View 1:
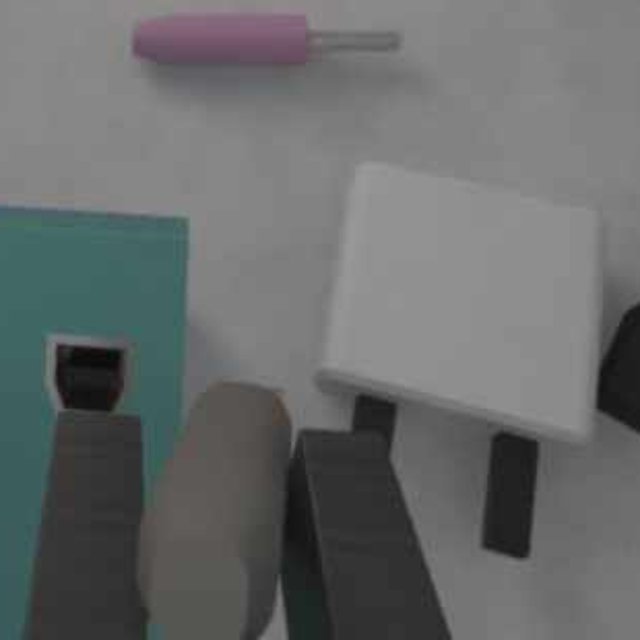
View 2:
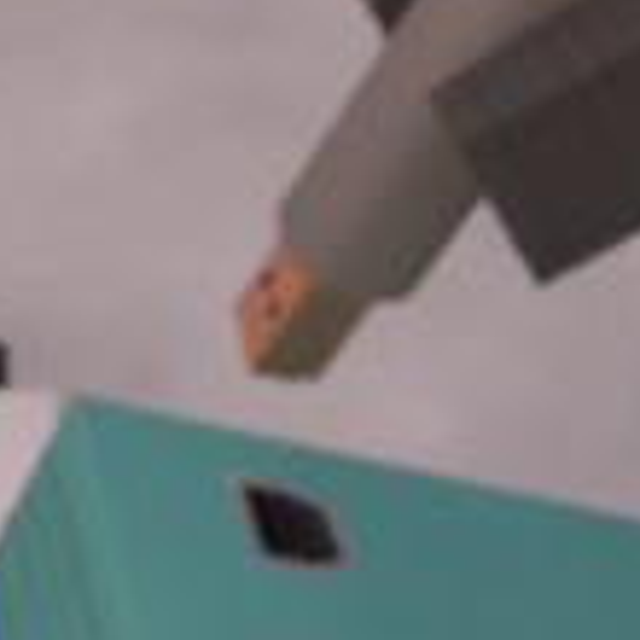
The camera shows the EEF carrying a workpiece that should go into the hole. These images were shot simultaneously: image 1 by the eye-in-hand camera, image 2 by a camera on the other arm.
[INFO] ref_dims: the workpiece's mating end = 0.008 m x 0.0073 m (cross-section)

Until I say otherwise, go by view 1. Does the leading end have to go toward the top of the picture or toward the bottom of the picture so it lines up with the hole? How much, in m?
up, 0.0028 m

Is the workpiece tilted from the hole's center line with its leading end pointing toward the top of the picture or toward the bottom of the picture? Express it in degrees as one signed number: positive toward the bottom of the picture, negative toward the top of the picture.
1

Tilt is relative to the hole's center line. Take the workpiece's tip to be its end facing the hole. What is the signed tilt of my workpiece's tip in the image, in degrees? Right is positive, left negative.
7°

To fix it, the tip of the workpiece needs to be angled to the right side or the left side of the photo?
It needs to be angled to the left side.

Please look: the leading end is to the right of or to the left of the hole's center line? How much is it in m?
right, 0.0190 m

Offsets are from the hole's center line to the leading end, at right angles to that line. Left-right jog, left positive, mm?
19.0 mm
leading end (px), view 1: (247, 415)
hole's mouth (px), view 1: (89, 378)
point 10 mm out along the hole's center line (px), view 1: (82, 399)
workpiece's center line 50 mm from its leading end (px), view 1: (202, 579)
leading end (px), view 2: (276, 349)
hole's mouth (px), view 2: (292, 527)
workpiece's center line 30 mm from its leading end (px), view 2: (454, 93)
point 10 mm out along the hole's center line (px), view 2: (349, 439)
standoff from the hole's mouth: 0.0036 m
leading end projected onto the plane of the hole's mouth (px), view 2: (257, 380)
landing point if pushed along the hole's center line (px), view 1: (245, 406)
